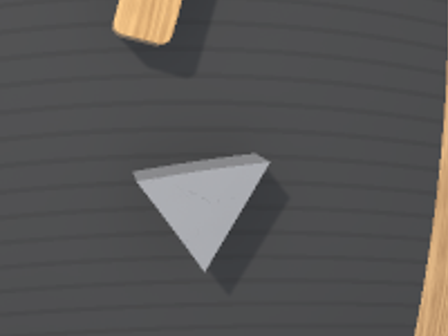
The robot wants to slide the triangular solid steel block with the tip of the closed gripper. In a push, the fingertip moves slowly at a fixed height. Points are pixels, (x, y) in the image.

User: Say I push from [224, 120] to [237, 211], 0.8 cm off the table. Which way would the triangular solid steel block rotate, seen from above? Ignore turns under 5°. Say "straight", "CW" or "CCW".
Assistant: CW
